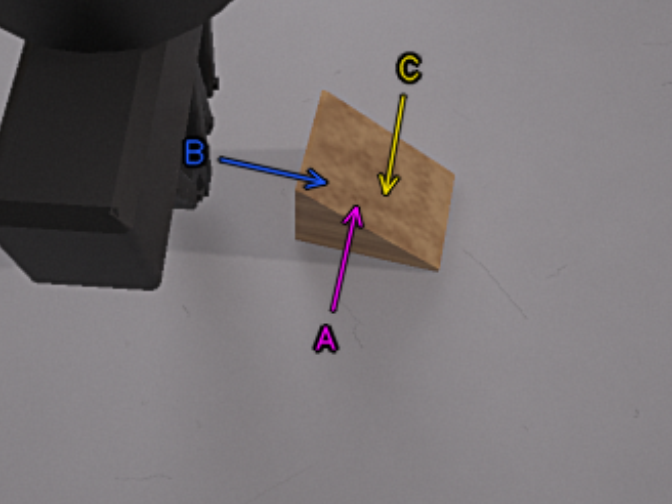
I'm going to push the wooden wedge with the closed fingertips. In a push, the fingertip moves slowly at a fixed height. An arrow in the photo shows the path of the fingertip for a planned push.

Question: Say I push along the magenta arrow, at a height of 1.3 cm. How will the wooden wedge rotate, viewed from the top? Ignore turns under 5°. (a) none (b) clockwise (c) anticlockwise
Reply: a
